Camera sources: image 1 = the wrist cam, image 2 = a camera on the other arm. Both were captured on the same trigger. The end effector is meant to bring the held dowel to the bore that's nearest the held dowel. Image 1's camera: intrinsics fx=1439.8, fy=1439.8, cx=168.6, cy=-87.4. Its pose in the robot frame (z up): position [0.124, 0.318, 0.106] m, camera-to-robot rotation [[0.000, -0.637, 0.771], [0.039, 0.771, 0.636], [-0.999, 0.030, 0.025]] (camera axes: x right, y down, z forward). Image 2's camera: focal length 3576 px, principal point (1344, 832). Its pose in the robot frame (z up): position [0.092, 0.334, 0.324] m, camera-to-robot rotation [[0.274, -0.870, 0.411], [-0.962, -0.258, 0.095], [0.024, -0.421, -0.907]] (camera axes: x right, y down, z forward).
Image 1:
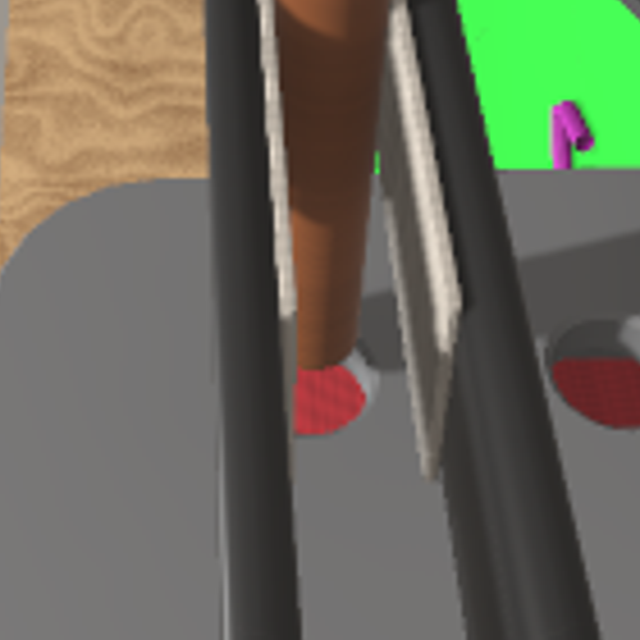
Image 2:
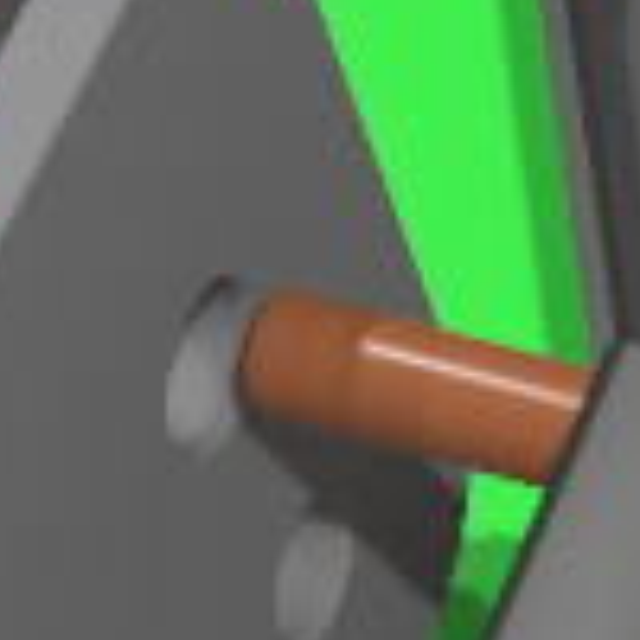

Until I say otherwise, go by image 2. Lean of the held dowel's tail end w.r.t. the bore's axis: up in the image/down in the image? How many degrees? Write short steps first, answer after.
Leading end at (260, 346)
20 mm back along its center line: (515, 415)
If it were straight, that would be at (514, 413)
The difference has a component of 1.5 px down in the image
At about 13.64 px/mm, that's 1.5 / 13.64 = 0.1 mm
Its tail end leans asin(0.1 / 20) = 0° that way
So: 0°

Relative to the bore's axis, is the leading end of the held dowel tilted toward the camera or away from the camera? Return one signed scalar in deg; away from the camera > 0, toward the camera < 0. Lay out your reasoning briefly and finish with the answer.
If it were straight, the held dowel would be seen about 66° from end-on
It's seen about 67° from end-on
Its tail end leans 67 - 66 = 1° away from the camera, so its leading end points toward the camera
So: -1

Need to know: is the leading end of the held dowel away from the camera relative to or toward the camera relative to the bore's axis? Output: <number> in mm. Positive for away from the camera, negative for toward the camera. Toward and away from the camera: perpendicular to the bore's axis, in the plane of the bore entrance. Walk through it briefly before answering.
Image 2: leading end at (260, 346), bore at (214, 368)
Image 1: leading end at (310, 336), bore at (309, 374)
Let g be the gap along the axis, d the offset away from image 2's camera, and s the offset downward in image 2
s ≈ -2.4 mm
In image 2 it looks 2.8 mm out along the axis: 0.91 g + 0.41 d = 2.8
In image 1 it looks 0.0 mm across the axis (right is positive): 0.83 d + 0.55 s = 0.0
Solving: g = 2.4 mm, d = 1.6 mm
So: 1.6
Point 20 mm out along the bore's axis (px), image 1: (313, 252)
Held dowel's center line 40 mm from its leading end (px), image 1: (327, 60)
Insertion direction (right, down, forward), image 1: [0.04, 0.77, 0.64]
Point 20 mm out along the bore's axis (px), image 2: (469, 435)
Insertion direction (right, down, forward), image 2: [-0.96, -0.26, 0.09]
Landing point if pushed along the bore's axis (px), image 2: (231, 338)
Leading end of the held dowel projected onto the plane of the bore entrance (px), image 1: (310, 349)
